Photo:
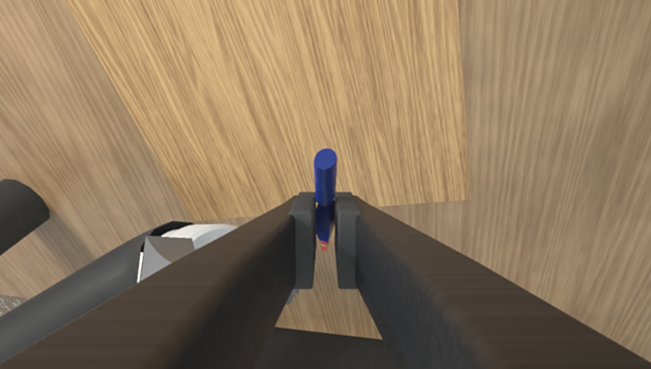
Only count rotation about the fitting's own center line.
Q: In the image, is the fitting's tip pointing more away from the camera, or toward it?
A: Away

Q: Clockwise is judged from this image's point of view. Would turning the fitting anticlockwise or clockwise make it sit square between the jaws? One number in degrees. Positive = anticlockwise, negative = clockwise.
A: 21
